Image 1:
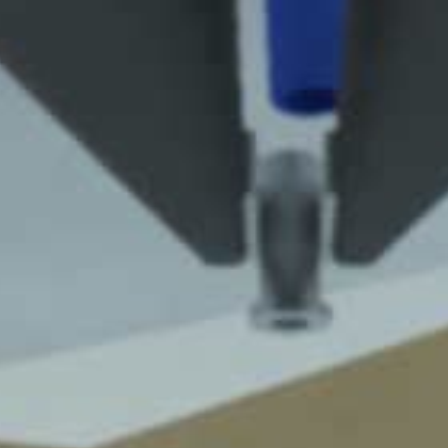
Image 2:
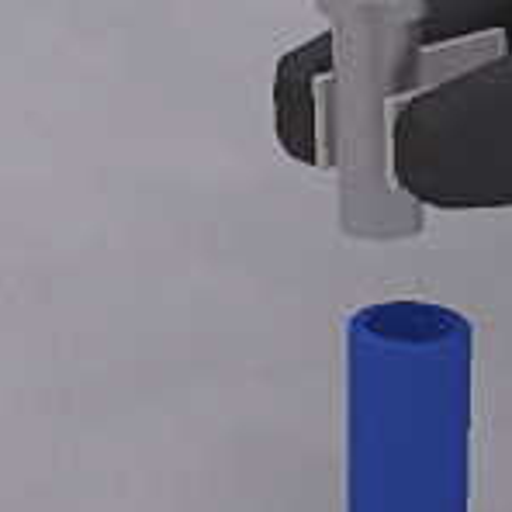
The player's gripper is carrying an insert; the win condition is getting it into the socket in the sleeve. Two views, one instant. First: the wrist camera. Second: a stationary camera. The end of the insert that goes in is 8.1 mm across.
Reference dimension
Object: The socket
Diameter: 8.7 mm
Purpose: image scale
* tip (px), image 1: [289, 161]
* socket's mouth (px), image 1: [312, 100]
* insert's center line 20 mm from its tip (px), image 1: [289, 304]
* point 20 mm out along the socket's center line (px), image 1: [321, 237]
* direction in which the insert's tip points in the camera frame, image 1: [-0.03, -0.95, 0.31]
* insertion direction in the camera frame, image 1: [-0.08, -0.95, 0.30]
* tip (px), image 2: [381, 225]
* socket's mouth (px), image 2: [410, 323]
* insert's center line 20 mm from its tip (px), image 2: [375, 14]
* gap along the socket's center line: 8.8 mm
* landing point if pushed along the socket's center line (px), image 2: [380, 313]
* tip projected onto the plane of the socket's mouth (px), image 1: [286, 103]
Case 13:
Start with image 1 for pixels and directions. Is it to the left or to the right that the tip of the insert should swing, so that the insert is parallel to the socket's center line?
left
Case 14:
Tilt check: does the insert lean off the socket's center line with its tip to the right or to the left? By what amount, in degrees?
right, 3°
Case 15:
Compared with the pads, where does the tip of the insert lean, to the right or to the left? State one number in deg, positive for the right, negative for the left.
0
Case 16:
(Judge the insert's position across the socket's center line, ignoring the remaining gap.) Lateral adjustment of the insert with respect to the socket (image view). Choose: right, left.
Right
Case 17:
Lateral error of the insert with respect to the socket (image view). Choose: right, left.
Left
